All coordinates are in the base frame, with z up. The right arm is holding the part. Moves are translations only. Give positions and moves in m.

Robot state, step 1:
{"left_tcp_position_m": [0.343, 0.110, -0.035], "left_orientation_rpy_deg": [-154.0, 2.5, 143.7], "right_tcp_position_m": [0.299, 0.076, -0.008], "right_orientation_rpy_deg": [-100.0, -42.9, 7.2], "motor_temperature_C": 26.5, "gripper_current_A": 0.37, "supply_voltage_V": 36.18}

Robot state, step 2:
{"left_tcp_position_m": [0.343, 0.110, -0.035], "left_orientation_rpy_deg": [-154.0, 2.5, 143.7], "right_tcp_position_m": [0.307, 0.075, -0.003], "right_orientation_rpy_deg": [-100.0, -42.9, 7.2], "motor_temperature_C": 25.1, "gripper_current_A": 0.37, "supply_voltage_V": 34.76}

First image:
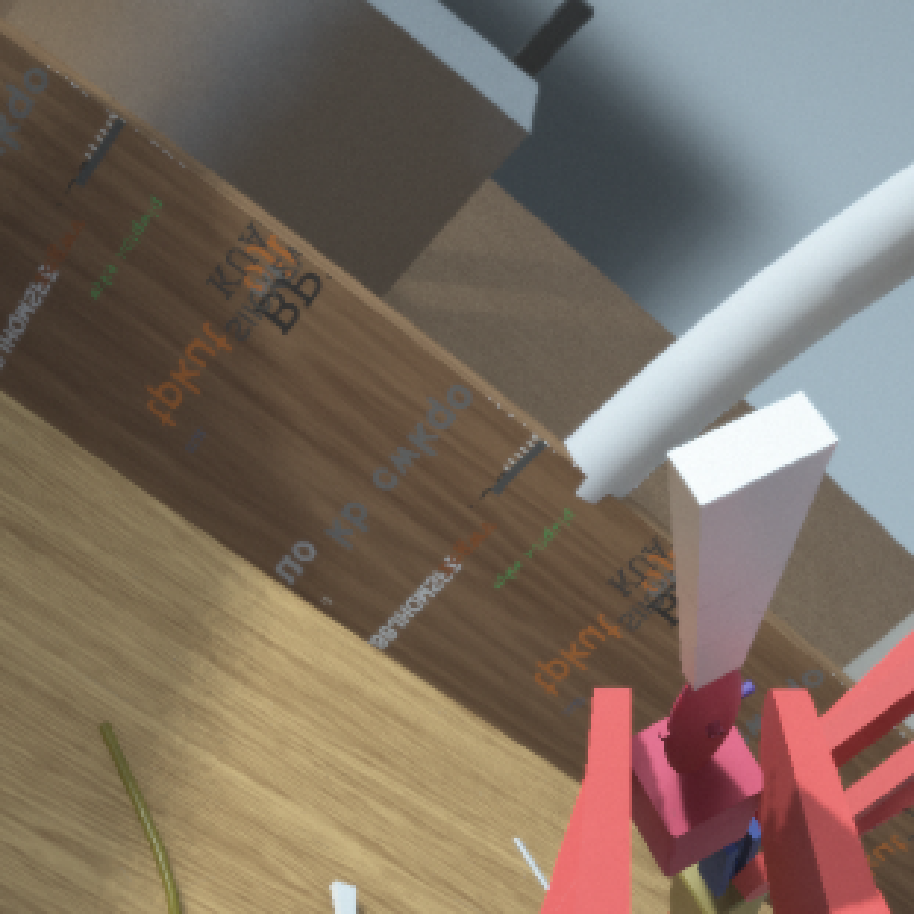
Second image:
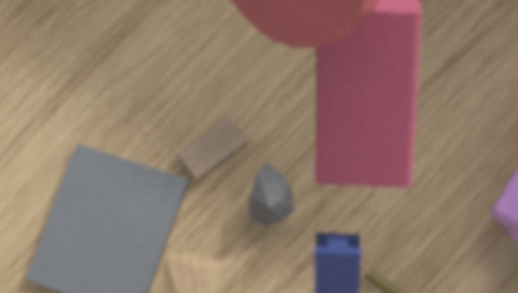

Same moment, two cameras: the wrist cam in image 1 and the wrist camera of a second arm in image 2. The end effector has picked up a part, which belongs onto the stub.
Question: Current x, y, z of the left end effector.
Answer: [0.343, 0.110, -0.035]
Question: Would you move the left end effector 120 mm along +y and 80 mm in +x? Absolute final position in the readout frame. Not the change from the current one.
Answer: [0.423, 0.230, -0.035]
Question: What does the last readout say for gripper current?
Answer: 0.37 A
